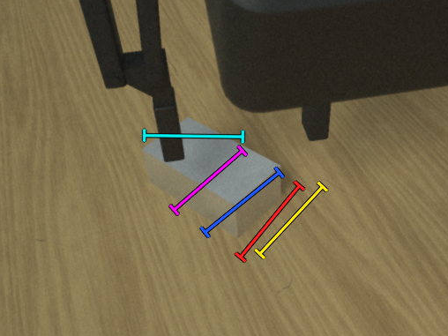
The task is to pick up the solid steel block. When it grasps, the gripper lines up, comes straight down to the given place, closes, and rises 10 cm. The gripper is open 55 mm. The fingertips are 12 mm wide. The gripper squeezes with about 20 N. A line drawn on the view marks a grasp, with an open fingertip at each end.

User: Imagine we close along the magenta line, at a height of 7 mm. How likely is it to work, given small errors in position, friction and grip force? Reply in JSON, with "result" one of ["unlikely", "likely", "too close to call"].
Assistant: {"result": "likely"}
